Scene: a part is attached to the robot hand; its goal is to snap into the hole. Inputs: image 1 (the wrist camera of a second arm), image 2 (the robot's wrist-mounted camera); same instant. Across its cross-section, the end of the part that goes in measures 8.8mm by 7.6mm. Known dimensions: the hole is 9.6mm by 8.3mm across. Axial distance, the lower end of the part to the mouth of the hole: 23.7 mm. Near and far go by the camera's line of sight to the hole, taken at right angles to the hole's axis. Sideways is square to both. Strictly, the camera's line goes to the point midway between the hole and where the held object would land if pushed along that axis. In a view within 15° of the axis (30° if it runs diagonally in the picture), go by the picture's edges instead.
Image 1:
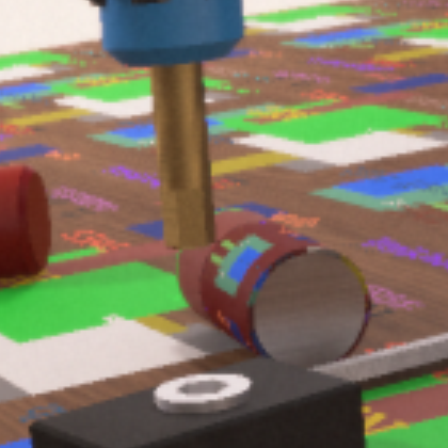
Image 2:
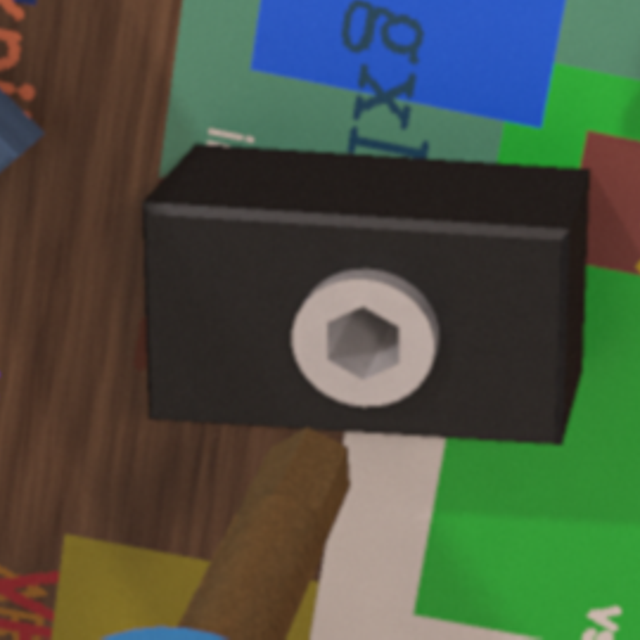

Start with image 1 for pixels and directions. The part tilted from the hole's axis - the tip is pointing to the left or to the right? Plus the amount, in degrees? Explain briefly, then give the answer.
Tip at [190, 245]
30 mm back along its center line: [175, 64]
If it were straight, that would be at [172, 65]
The difference has a component of 3.4 px to the right
At about 6.14 px/mm, that's 3.4 / 6.14 = 0.6 mm
Its tail end leans asin(0.6 / 30) = 1° that way, so its tip points to the left
=> Left, 1°
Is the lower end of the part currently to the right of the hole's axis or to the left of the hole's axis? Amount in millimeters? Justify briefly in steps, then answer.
Tip at [190, 245], hole at [202, 387]
Gap along the axis ≈ 23.7 mm
Pushed straight in, it lands at [204, 381]
Its miss has a component of 2.9 px to the right
Scale that way ≈ 5.89 px/mm
Offset = 2.9 / 5.89 = 0.5 mm
=> Right, 0.5 mm
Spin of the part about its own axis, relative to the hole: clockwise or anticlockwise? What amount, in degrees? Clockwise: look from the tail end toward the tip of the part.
Anticlockwise, 4°
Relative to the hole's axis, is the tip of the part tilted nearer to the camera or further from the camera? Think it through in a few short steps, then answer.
If it were straight, the part would be seen about 78° from end-on
It's seen about 80° from end-on
Its tail end leans 80 - 78 = 2° further from the camera, so its tip points nearer to the camera
=> Nearer
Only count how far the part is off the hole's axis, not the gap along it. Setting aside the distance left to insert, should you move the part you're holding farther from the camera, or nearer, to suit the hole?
Nearer
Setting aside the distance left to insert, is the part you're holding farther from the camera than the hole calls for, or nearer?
Farther
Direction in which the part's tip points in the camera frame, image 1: [0.09, 0.96, 0.27]
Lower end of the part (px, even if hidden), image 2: [312, 464]
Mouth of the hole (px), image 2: [363, 343]
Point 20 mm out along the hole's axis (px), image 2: [300, 462]
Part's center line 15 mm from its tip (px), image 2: [258, 577]
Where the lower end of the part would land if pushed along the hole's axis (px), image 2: [384, 322]
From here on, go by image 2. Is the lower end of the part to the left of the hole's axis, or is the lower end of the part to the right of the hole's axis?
Right
